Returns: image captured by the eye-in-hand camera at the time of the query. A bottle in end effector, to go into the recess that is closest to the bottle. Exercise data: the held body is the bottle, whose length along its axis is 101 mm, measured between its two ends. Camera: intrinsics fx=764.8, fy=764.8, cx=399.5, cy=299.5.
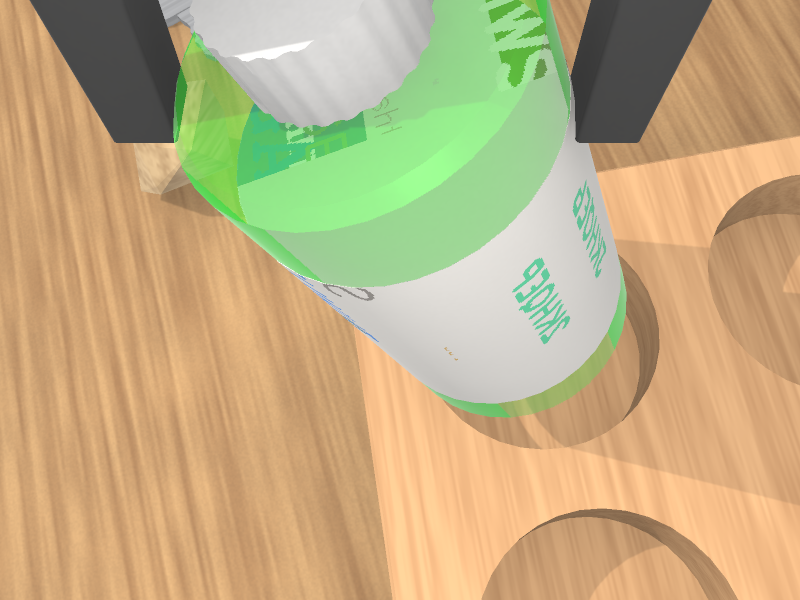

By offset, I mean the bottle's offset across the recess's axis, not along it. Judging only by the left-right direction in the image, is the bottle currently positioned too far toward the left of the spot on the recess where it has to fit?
Yes
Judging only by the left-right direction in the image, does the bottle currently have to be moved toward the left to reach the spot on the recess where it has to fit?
No
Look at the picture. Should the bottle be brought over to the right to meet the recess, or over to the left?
right
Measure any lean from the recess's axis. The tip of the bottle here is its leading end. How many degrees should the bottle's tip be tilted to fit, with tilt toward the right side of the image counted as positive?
-16°
